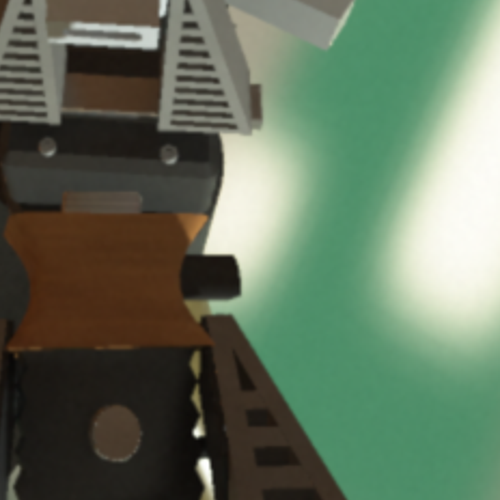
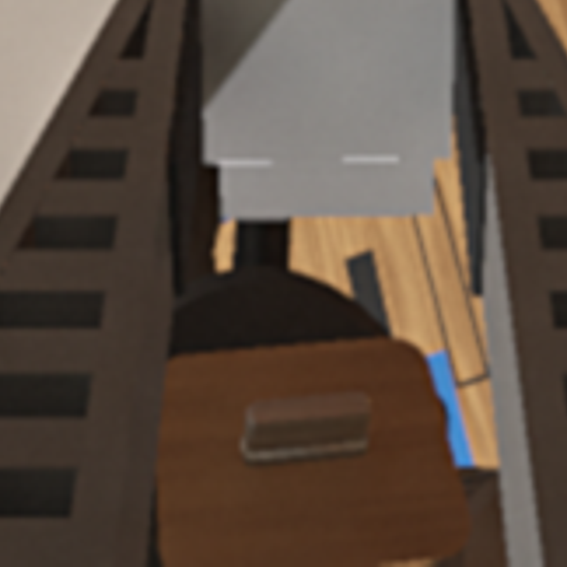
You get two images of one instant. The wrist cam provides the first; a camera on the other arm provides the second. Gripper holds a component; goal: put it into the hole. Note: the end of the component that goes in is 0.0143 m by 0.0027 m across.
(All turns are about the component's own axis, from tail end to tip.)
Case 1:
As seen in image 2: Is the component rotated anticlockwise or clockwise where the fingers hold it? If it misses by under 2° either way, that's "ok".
anticlockwise
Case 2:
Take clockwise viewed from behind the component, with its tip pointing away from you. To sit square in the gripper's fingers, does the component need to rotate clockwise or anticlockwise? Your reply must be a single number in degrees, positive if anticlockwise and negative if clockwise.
9
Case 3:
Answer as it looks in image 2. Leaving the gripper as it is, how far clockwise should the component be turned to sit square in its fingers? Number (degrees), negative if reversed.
9
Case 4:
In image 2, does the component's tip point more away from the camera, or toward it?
toward
